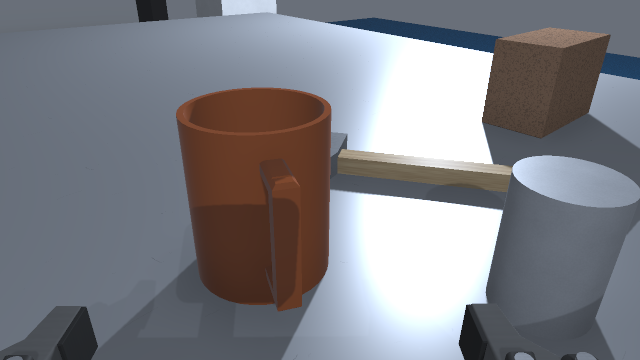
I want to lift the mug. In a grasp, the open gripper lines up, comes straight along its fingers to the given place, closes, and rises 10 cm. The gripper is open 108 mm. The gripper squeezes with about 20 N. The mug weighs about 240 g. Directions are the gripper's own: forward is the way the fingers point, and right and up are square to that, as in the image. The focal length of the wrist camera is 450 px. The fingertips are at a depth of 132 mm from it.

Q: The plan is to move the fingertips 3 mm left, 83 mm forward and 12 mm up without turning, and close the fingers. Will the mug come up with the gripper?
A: Yes
